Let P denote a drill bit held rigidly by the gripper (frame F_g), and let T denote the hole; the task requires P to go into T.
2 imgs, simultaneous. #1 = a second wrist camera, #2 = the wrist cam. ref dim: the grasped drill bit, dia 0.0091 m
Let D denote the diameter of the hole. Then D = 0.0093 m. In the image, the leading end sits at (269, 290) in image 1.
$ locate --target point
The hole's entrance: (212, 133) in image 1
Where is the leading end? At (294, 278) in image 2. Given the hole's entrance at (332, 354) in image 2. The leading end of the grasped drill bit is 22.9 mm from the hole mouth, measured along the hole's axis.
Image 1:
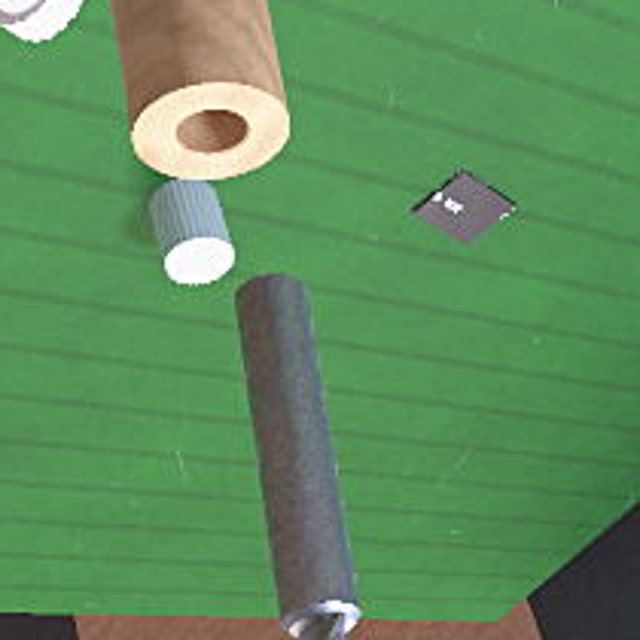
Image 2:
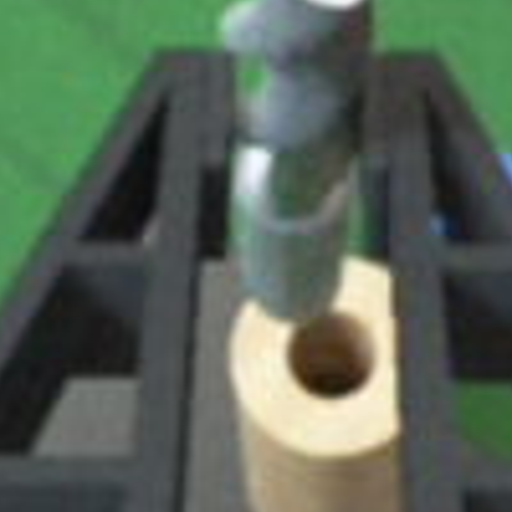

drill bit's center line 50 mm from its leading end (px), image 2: (295, 158)
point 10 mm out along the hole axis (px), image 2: (332, 327)
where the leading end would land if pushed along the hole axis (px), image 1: (241, 132)
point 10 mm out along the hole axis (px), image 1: (224, 201)

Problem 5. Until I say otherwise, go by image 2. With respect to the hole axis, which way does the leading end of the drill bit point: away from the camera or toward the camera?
away

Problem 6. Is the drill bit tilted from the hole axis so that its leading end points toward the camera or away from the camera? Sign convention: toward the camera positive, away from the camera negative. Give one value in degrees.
-6.9
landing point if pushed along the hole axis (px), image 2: (296, 344)

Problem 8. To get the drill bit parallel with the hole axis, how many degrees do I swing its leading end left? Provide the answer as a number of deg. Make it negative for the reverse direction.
-0.5

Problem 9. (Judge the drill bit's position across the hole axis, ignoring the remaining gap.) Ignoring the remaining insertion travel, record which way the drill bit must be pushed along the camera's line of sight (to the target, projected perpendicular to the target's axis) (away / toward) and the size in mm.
Toward, 1.0 mm

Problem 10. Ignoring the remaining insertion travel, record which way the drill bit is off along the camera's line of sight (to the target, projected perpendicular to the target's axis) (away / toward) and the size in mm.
Away, 1.0 mm
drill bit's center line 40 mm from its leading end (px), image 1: (314, 579)

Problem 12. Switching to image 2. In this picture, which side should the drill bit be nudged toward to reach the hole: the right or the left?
It should be nudged toward the right.

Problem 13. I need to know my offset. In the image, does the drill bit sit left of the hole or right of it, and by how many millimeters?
Left of it, 3.6 mm
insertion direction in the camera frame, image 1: [-0.19, -0.95, 0.26]
